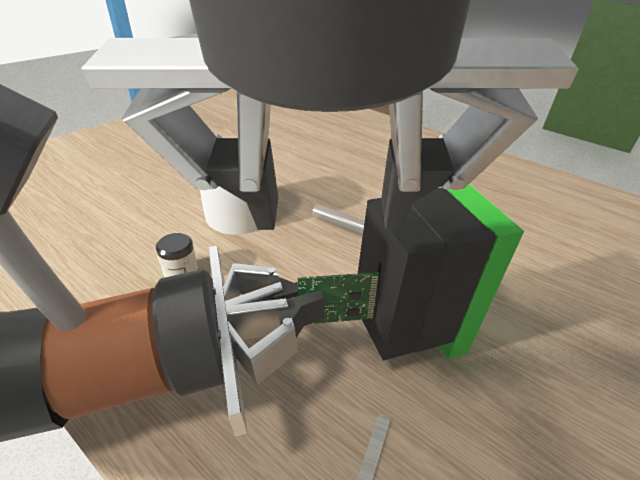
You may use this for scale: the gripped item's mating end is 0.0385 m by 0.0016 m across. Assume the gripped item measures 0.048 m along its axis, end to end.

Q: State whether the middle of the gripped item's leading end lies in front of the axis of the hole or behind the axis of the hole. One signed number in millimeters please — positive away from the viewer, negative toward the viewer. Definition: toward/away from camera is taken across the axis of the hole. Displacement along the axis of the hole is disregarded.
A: -0.7

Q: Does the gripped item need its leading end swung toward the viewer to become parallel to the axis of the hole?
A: No

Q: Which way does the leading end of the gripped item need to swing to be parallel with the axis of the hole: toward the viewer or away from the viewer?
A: Away

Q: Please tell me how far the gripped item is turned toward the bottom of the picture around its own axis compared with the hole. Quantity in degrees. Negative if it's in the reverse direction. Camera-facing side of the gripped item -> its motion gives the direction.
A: -3

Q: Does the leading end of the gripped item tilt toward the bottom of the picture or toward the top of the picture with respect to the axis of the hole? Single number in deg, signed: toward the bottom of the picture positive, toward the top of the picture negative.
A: 8

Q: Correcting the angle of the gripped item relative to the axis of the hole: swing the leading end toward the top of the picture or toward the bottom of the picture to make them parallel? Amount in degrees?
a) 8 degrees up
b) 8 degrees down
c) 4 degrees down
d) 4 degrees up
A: a

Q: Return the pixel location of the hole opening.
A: (376, 286)

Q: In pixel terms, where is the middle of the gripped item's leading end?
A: (375, 296)

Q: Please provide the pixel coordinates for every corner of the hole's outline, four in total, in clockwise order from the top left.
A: (379, 260), (381, 264), (373, 310), (370, 306)

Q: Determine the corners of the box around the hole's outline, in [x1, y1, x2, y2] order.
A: [370, 260, 381, 310]

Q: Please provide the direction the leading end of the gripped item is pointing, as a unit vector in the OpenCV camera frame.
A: [0.99, -0.05, 0.13]

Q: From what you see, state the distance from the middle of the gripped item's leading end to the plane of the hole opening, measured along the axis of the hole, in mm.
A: 2.1

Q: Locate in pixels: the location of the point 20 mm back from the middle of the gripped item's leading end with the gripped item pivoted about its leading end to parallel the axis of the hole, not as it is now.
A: (345, 303)

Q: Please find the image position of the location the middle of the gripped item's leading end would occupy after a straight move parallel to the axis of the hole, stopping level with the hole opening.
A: (378, 295)
